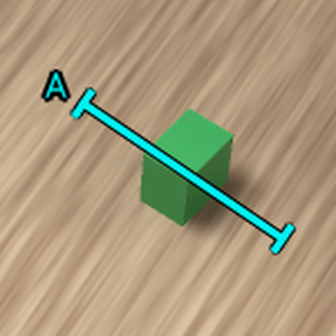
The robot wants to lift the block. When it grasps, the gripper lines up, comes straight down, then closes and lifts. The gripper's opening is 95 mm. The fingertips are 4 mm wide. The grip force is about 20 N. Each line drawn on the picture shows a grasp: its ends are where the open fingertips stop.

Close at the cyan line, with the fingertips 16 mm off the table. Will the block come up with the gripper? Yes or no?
Yes
